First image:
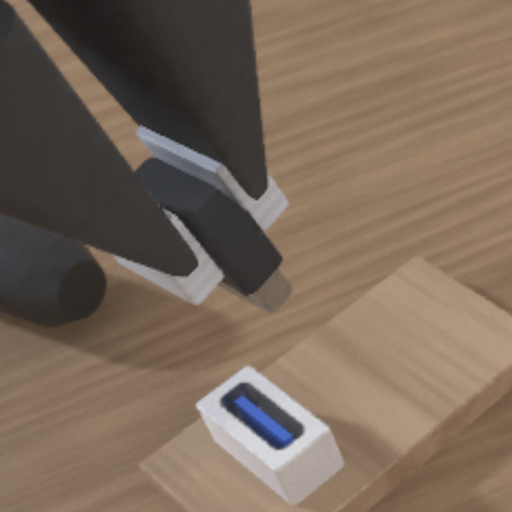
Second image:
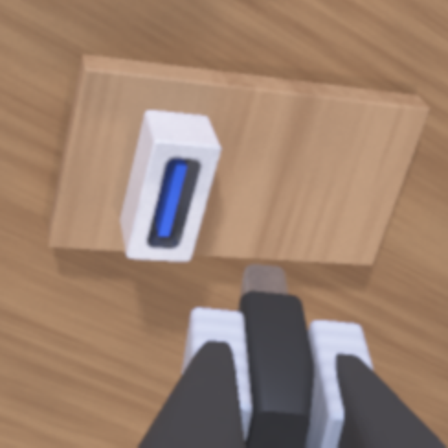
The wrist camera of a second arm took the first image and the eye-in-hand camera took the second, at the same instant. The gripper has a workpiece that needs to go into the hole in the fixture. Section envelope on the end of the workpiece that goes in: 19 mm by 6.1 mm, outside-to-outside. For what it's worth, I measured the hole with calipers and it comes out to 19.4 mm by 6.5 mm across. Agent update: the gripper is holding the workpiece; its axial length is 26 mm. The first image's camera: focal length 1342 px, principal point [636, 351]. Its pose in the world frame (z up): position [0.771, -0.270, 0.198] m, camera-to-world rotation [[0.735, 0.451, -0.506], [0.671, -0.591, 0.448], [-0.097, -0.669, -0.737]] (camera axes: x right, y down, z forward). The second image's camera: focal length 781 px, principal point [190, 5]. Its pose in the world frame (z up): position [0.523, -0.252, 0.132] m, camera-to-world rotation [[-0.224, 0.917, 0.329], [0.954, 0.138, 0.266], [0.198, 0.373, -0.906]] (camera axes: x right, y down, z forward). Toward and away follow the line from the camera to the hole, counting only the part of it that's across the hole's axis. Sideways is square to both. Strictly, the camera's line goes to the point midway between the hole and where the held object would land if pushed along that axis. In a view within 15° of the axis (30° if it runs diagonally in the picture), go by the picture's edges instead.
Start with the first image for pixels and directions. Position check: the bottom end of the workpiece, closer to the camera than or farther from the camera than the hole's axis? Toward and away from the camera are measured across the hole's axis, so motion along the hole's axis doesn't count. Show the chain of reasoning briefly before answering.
The first image: leading end at [247, 282], hole at [261, 415]
The second image: leading end at [256, 316], hole at [173, 204]
Let g be the gap along the axis, d the offset away from the first image's camera, and s the offset to the right in the first image
s ≈ 7.3 mm
In the first image it looks 21.4 mm out along the axis: 0.7 g + 0.71 d - 0.01 s = 21.4
In the second image it looks 19.4 mm out along the axis: 0.61 g - 0.55 d + 0.57 s = 19.4
Solving: g = 27.7 mm, d = 3.0 mm
Final answer: Farther
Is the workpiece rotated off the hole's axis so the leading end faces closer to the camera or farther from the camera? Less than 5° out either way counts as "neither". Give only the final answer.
neither
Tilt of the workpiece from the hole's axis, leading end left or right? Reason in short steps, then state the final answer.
Leading end at [247, 282]
20 mm back along its center line: [187, 209]
If it were straight, that would be at [208, 193]
The difference has a component of 25.6 px left
At about 6.54 px/mm, that's 25.6 / 6.54 = 3.9 mm
Its rear end leans asin(3.9 / 20) = 11° that way, so its leading end points right
Final answer: Right
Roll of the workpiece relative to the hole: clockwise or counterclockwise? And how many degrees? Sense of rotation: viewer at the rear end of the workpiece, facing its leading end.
Counterclockwise, 6°
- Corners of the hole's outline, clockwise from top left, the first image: [216, 401], [244, 379], [308, 429], [279, 452]
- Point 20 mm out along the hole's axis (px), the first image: [226, 341]
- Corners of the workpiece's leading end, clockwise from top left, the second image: [245, 262], [286, 266], [266, 368], [227, 364]
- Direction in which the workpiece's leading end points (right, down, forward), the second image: [0.00, -0.33, 0.94]
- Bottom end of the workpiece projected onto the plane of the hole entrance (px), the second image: [214, 205]
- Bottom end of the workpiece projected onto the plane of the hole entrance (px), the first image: [294, 388]
